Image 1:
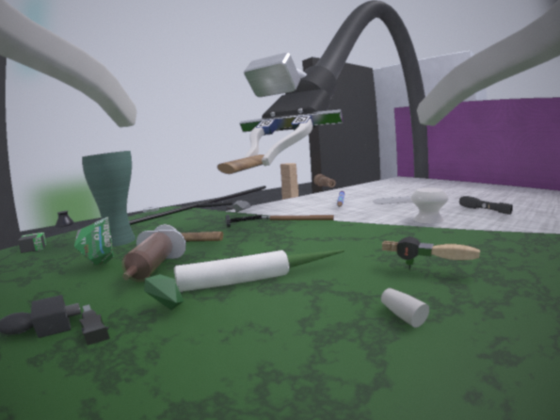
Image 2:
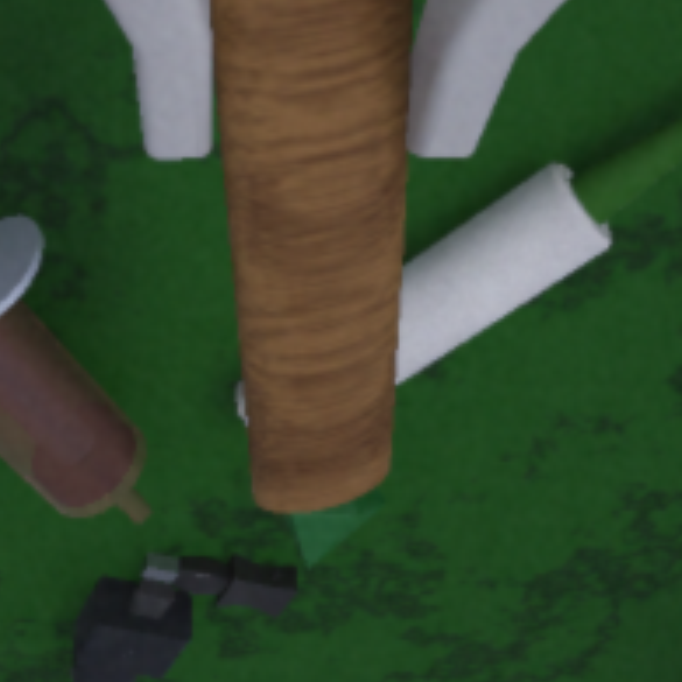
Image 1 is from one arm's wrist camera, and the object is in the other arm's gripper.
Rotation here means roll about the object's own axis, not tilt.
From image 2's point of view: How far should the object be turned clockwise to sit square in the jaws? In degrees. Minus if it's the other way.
16.0
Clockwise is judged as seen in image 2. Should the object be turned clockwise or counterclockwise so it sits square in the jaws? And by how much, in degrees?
16.0° clockwise
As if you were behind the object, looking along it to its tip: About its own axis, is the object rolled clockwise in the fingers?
No
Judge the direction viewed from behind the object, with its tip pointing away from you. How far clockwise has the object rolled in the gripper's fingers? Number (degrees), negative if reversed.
-16.0
